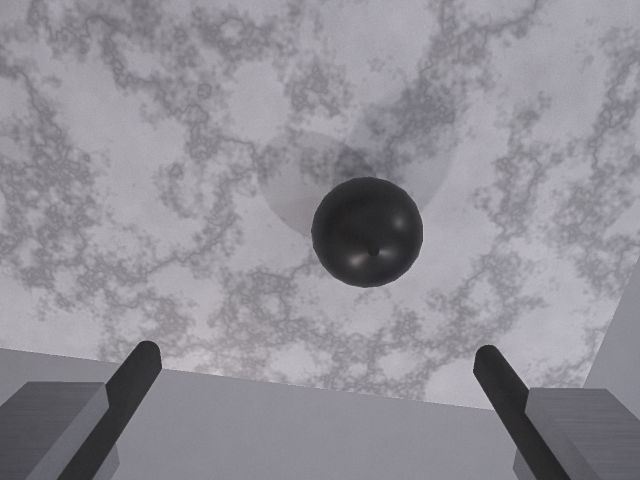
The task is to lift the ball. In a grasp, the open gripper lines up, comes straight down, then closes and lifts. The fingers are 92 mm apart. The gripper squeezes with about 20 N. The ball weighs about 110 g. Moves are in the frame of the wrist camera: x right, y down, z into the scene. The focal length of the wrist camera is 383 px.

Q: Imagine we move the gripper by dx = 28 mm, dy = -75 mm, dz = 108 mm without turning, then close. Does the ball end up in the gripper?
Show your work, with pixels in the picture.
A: Open fingertips: (286, 169) and (446, 171)
Their height above the table: 52 mm
Way in: clear.
Between the pads: nothing. They close 5 mm to the side of it.
Answer: No

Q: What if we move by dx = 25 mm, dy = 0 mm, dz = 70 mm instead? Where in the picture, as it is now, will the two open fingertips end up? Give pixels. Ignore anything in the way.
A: (273, 312) and (466, 314)

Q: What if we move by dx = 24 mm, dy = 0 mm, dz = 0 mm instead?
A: (242, 357) and (554, 361)

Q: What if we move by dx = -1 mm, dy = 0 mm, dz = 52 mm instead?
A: (209, 320) and (423, 323)

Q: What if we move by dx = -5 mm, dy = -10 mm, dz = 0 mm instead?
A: (144, 322) and (457, 326)
